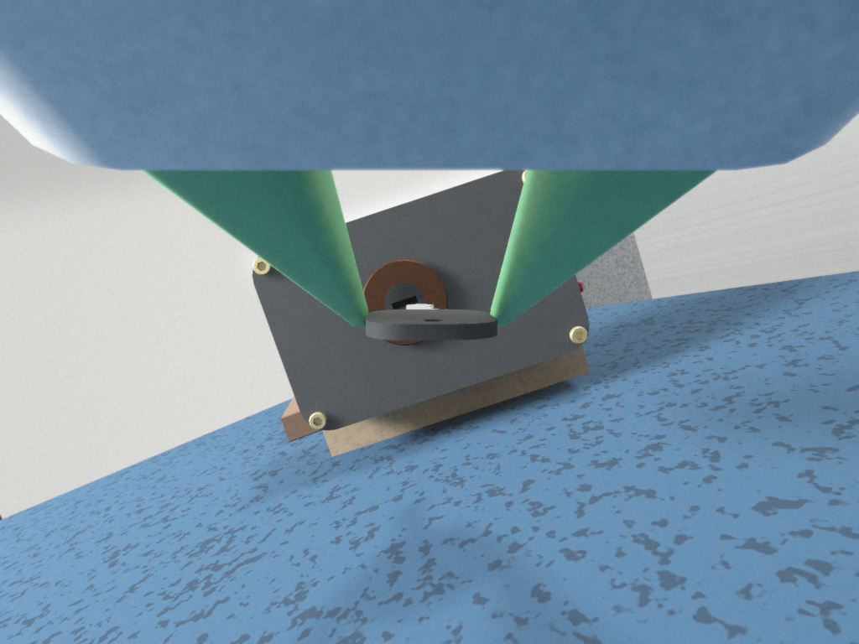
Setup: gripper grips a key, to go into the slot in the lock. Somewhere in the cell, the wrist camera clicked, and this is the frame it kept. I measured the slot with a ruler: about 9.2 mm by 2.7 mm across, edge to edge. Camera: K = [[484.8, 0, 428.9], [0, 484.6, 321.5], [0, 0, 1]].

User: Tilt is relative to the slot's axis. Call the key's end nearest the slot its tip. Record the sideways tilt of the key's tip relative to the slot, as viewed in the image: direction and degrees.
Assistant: Left, 3°
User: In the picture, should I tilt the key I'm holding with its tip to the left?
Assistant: No
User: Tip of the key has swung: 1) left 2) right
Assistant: 1
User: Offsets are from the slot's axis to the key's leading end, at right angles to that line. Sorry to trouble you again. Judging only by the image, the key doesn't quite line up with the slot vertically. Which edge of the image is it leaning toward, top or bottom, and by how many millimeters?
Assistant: Top, 1 mm
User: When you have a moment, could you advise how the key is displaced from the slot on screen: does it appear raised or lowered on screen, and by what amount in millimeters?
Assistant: Raised, 1 mm
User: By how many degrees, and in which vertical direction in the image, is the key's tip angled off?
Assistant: 2° up
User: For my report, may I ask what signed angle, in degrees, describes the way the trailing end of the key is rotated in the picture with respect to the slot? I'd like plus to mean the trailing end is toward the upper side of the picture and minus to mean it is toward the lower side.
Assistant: -2°
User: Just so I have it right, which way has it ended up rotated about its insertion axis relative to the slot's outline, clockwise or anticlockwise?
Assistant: Clockwise
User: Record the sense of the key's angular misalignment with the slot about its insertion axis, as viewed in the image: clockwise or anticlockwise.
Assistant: clockwise
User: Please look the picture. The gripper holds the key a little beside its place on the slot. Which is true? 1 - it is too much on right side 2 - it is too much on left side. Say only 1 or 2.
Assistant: 1
